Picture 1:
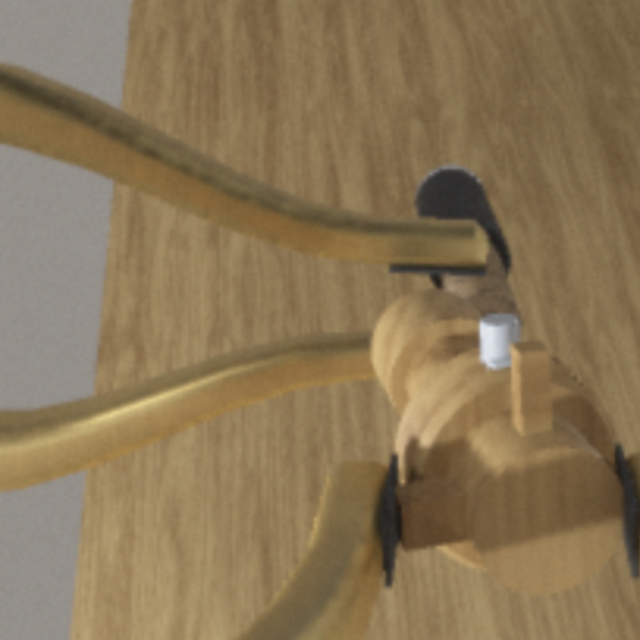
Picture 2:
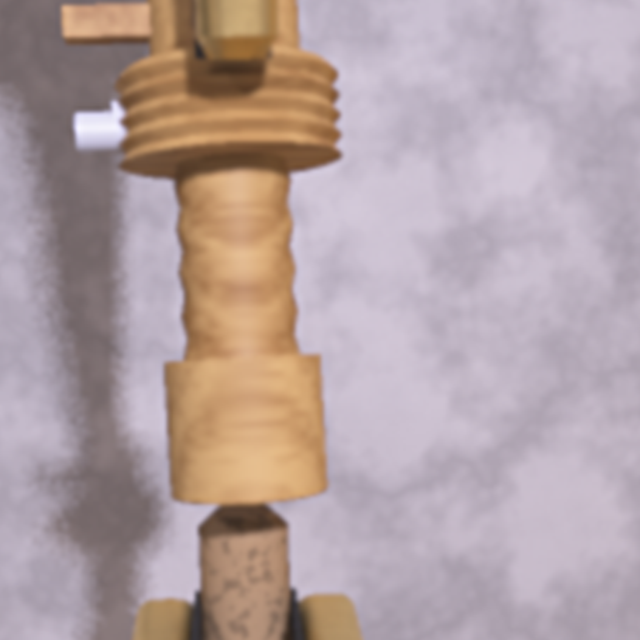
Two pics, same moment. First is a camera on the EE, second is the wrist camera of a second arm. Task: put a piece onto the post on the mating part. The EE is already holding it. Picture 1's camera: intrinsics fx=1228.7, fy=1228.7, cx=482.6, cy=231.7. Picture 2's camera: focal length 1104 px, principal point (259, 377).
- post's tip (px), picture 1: (489, 330)
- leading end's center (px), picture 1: (428, 345)
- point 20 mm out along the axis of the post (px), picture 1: (503, 378)
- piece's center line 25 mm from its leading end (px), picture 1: (472, 407)
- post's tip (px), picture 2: (242, 510)
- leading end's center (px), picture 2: (249, 493)
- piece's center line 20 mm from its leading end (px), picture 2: (239, 313)
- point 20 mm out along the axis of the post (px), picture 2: (237, 345)
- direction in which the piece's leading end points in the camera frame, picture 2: [0.05, 1.00, 0.03]
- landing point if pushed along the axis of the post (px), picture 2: (250, 536)
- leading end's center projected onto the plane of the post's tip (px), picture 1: (427, 334)

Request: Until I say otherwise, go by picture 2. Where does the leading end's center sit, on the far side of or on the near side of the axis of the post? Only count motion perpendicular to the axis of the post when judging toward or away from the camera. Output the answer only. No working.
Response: near side

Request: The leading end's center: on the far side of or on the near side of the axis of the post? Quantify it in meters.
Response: 0.0093 m to the near side

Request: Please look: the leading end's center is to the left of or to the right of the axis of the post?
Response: right

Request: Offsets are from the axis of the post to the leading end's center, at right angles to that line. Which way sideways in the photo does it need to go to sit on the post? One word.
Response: left

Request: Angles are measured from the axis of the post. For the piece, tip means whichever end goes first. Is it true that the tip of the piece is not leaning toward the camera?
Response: No

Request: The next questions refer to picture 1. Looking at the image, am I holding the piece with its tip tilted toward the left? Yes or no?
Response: Yes

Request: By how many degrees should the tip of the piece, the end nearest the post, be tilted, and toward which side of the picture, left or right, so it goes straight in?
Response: 10° to the right

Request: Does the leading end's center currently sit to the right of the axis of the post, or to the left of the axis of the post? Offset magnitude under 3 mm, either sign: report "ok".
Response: left

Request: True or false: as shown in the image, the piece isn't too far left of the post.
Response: False
